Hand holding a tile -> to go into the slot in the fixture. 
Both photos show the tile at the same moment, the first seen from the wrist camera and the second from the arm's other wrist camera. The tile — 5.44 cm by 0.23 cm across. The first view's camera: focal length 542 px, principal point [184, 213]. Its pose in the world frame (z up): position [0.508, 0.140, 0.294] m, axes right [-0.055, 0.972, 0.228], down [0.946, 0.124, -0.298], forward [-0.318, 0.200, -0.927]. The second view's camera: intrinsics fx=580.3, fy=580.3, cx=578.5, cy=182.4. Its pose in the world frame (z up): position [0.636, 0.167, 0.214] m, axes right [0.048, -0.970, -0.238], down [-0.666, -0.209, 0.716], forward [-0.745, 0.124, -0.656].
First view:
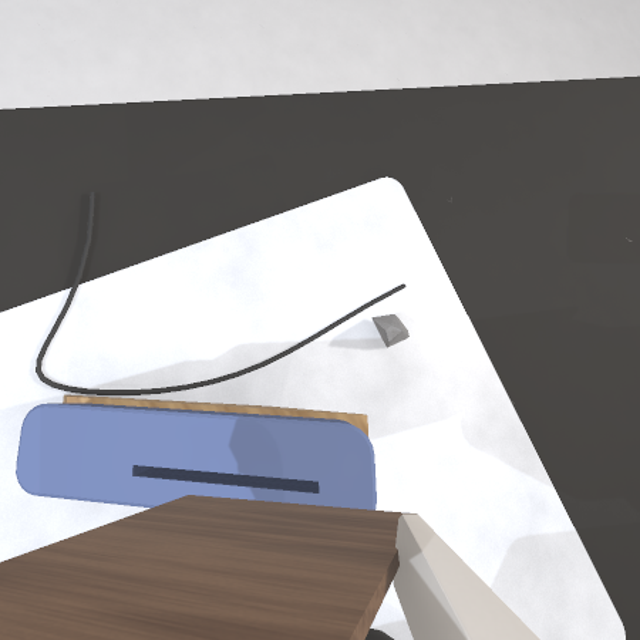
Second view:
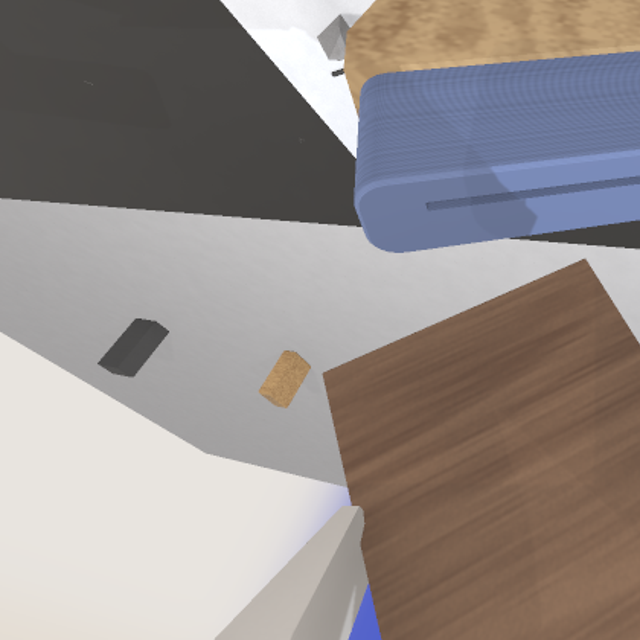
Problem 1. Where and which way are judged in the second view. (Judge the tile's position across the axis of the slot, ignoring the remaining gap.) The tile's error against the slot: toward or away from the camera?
Toward

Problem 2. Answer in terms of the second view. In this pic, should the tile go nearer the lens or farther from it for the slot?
Farther

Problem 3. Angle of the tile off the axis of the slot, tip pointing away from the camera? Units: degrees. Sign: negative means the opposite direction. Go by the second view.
+1

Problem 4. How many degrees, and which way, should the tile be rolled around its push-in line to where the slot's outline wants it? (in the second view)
3° clockwise.

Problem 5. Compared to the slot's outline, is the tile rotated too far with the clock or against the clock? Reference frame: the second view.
against

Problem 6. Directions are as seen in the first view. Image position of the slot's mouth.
[222, 478]

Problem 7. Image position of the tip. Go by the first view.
[292, 508]

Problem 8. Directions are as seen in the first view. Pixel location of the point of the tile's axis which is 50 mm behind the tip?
[197, 568]

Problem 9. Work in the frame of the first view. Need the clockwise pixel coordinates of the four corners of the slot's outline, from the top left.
[132, 464], [318, 481], [319, 493], [131, 476]

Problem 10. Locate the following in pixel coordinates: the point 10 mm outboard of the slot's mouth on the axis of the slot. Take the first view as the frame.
[216, 483]

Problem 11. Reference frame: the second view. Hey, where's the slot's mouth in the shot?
[544, 192]

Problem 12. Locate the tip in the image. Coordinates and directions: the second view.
[463, 314]

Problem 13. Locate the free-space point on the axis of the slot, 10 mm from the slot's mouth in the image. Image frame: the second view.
[551, 224]

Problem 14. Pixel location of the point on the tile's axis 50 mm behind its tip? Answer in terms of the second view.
[578, 583]

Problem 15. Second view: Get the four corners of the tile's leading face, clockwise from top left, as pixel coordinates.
[322, 372], [584, 257], [585, 264], [326, 377]

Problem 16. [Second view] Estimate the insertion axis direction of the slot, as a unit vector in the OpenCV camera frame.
[-0.21, -0.74, 0.64]

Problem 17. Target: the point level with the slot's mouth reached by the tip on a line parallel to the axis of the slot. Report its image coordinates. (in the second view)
[453, 200]

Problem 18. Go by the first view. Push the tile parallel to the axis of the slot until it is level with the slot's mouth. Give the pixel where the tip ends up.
[296, 489]
